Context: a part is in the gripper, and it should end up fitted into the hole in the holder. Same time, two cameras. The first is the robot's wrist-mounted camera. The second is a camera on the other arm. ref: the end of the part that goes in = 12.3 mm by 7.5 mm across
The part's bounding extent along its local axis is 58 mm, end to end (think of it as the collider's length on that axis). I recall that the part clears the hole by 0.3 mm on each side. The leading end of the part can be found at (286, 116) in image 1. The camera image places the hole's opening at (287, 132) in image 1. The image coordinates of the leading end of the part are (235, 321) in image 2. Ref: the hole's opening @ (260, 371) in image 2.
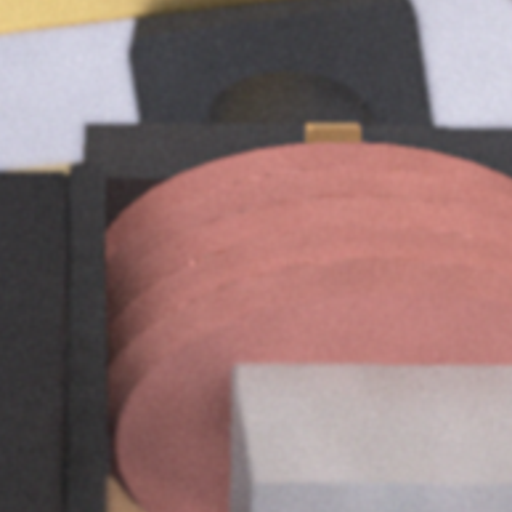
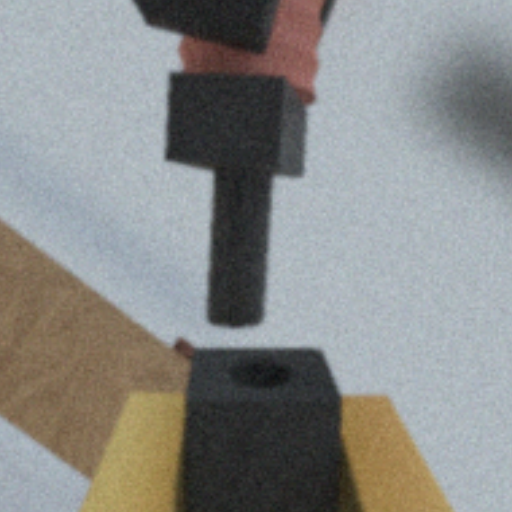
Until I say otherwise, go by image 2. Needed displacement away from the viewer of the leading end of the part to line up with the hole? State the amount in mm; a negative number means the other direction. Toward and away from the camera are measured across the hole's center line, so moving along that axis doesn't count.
0
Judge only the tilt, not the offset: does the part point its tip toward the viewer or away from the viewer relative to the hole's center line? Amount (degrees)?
Toward, 4 deg
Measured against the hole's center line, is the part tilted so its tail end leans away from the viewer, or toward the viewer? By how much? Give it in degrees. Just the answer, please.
Away, 4 deg
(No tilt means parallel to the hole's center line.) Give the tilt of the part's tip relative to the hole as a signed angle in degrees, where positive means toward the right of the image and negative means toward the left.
-3°
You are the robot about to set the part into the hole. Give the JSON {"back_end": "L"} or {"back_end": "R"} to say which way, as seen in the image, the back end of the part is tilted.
{"back_end": "R"}
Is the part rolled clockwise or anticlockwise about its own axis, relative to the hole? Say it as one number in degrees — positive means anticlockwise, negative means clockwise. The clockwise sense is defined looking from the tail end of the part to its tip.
-10
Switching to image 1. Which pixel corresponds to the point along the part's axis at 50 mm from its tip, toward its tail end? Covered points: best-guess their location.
(405, 474)
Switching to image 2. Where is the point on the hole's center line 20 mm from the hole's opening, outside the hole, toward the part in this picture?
(263, 218)
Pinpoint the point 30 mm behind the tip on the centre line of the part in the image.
(249, 83)
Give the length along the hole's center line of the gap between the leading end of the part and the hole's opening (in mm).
7 mm
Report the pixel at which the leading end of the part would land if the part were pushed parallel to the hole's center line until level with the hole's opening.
(234, 370)
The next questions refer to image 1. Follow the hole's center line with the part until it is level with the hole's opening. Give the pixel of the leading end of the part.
(284, 90)
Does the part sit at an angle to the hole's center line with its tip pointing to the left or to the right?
Left
